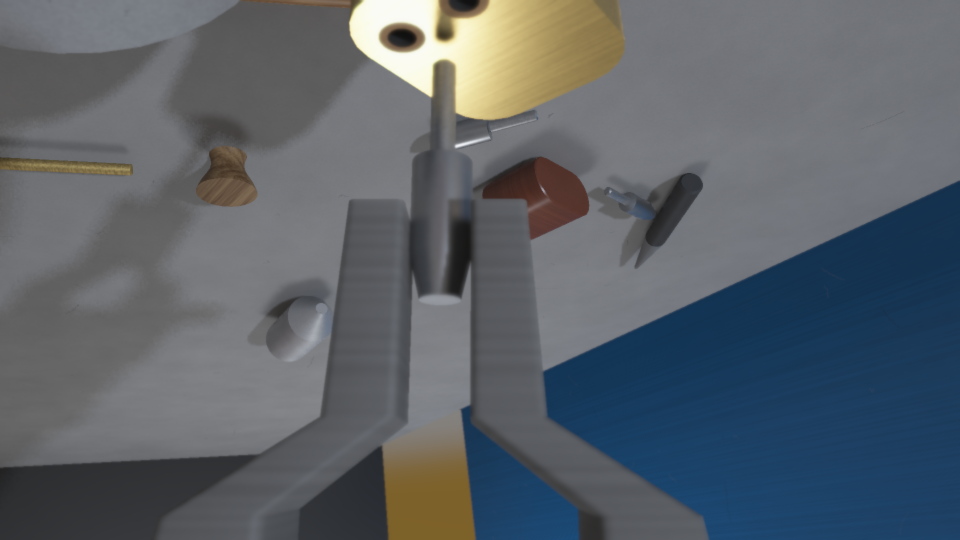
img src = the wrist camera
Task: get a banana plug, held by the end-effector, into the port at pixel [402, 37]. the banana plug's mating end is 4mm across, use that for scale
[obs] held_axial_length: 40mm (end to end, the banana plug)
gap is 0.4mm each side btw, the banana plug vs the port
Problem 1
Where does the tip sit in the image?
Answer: (444, 63)
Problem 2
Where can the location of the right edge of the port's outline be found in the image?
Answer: (416, 37)
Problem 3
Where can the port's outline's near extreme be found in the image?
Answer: (401, 28)
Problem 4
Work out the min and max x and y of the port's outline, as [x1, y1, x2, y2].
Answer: [387, 28, 416, 47]
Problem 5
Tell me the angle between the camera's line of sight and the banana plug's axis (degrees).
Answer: 55.7 deg
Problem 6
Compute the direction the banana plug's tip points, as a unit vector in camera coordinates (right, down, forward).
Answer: [0.00, -0.96, 0.29]
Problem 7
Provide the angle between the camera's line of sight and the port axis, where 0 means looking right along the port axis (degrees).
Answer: 51.6 deg
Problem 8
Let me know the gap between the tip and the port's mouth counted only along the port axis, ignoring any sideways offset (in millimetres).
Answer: 2.6 mm
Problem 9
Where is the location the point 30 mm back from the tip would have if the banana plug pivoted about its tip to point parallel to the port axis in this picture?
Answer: (450, 233)
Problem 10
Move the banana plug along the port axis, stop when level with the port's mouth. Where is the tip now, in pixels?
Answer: (443, 50)
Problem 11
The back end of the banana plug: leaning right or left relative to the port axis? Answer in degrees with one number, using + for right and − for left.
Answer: -2.7
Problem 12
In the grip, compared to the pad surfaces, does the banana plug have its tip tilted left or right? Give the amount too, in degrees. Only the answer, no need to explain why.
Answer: 0.0 deg
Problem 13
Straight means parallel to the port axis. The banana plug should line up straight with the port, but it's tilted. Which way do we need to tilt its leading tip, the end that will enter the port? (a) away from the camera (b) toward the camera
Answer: a
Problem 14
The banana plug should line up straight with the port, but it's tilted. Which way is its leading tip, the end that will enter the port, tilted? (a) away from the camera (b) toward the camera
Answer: b
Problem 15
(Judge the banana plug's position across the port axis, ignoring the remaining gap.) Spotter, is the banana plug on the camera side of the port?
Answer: No
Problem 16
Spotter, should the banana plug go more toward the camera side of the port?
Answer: Yes
